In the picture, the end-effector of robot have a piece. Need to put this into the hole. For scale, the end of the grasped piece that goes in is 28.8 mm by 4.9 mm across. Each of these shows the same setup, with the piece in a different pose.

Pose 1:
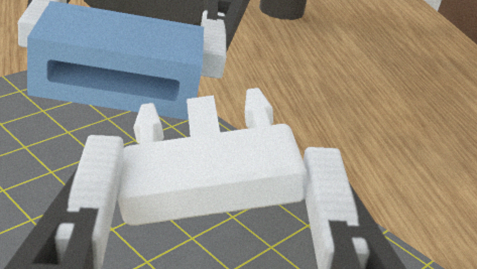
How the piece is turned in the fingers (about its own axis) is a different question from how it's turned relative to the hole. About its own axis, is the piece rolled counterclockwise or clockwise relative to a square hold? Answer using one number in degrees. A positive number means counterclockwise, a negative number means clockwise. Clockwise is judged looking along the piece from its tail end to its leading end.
+10
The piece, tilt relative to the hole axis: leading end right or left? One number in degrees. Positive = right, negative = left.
-4
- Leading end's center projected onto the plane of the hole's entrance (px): [202, 92]

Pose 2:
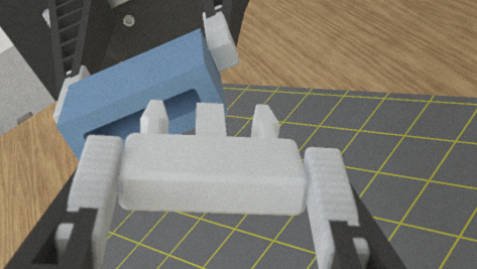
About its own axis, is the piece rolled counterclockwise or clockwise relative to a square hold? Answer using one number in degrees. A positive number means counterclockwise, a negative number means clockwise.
0
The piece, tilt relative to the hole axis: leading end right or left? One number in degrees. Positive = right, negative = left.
+2
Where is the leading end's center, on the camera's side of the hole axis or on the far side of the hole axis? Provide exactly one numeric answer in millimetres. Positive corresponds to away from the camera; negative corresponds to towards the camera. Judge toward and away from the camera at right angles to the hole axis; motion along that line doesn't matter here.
-6.6
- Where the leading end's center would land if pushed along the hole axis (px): [207, 94]

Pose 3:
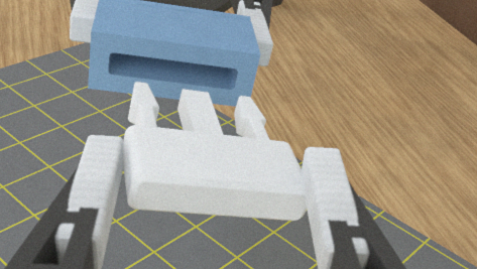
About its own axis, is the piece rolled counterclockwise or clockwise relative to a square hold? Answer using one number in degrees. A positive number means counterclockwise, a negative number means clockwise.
-11
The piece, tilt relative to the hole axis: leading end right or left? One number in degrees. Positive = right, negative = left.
-7
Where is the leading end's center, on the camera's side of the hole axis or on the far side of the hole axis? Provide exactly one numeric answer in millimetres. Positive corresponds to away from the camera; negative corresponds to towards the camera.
+1.1
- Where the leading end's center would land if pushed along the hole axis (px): [191, 75]

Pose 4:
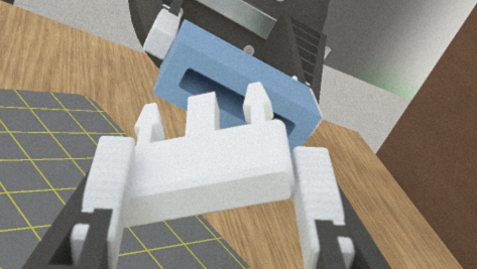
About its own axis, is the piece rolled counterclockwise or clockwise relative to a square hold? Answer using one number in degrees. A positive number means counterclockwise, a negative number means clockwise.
+16
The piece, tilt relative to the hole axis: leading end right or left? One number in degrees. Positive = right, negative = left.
0
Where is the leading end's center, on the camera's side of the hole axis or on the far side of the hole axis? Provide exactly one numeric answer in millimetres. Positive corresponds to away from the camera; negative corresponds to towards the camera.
-4.6
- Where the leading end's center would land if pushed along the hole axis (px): [204, 87]

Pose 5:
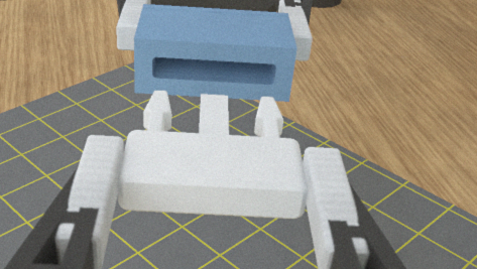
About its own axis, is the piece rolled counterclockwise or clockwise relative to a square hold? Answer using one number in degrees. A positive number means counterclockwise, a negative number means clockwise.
0
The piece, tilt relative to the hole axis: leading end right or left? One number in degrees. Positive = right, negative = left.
0
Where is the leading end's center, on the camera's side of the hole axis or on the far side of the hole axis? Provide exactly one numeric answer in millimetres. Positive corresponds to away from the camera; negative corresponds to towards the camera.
0.0
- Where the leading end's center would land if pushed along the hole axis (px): [214, 71]
